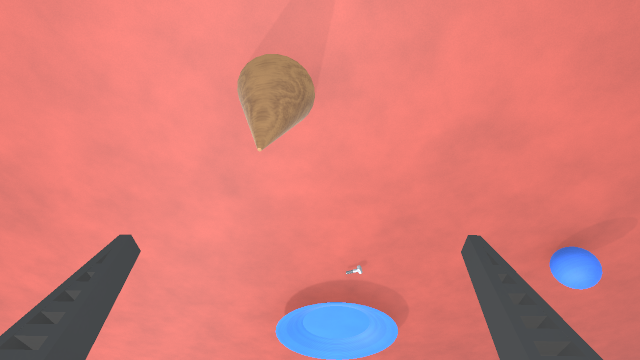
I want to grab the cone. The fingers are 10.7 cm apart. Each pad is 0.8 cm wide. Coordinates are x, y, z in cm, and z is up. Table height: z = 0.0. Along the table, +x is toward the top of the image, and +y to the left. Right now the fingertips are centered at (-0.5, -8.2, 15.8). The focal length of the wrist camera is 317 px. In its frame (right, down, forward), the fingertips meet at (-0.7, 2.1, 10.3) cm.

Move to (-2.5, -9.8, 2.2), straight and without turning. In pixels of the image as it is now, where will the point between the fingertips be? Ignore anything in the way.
(336, 108)

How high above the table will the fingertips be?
2.2 cm

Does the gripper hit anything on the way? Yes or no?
Yes

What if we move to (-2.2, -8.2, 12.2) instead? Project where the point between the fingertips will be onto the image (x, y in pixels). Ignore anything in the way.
(305, 205)
